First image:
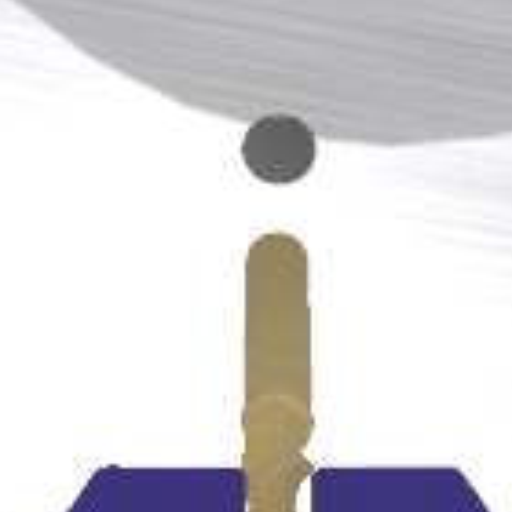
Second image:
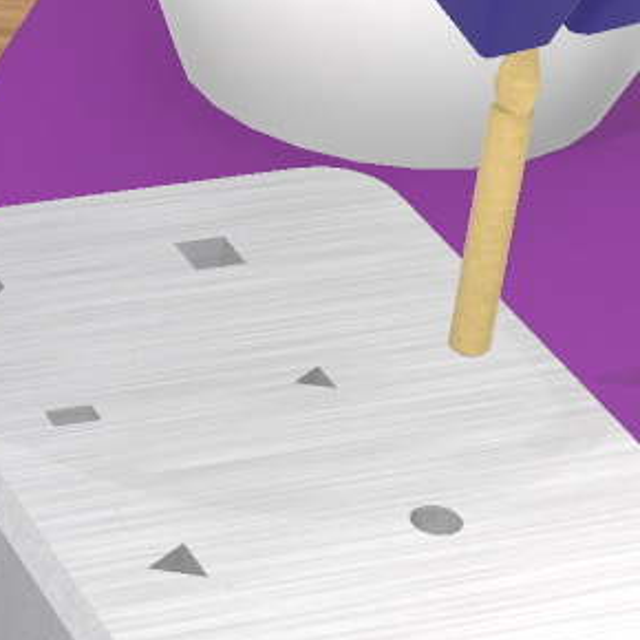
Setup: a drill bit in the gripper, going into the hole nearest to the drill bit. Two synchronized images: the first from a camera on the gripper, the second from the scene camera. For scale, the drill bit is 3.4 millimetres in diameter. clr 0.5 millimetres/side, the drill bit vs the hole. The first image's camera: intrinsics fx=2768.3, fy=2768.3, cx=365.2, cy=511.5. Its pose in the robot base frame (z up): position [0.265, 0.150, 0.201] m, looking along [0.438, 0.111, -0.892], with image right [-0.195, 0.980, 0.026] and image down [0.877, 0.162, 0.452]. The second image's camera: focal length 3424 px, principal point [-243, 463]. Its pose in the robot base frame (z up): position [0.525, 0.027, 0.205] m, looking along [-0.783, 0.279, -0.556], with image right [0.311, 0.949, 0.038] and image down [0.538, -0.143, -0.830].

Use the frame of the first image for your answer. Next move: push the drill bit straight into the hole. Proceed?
Yes. It's lined up and straight, so slide it straight in.

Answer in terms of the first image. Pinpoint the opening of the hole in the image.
[279, 149]

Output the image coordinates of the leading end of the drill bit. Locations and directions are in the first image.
[277, 259]

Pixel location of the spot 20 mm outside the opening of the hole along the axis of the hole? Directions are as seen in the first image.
[278, 275]

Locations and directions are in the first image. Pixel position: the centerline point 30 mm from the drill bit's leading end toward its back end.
[278, 505]

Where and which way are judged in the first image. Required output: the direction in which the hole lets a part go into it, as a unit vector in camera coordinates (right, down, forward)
[-0.03, -0.45, 0.89]

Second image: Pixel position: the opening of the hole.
[436, 520]

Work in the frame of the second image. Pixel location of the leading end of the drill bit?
[468, 347]

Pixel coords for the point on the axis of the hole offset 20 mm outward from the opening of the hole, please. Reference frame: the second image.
[473, 316]

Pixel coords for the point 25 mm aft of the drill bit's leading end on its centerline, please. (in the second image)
[518, 71]

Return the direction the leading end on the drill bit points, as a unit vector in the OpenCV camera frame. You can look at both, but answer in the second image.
[-0.04, 0.83, 0.55]

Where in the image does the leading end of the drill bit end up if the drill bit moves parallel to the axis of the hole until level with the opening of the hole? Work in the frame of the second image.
[436, 521]

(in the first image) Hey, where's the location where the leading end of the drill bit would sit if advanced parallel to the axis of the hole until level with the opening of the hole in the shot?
[277, 152]

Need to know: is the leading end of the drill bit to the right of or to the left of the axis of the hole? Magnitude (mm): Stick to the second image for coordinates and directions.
0 mm
